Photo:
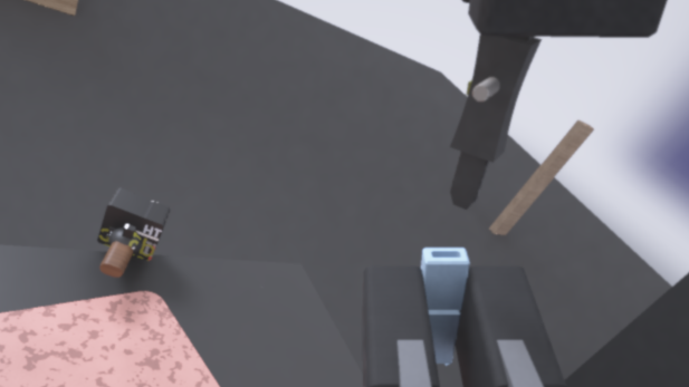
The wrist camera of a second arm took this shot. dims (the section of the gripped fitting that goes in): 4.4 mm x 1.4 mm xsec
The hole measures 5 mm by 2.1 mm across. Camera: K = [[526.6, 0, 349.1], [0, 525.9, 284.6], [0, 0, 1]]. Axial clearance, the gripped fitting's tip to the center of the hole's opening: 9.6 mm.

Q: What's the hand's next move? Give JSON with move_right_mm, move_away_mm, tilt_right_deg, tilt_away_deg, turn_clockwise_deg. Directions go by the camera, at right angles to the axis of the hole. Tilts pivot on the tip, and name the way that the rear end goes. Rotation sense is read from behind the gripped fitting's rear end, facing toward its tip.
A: {"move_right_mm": -1.2, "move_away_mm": -0.1, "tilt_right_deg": -7, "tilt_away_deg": -1, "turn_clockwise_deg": -32}
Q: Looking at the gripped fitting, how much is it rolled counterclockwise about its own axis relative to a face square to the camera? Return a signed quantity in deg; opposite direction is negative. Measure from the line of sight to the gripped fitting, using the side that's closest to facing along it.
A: -14
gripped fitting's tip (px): (460, 206)
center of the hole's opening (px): (446, 254)
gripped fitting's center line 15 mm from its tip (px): (487, 115)
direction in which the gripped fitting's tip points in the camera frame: [-0.13, 0.77, 0.63]
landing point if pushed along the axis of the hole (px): (452, 255)
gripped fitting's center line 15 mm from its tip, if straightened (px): (474, 114)
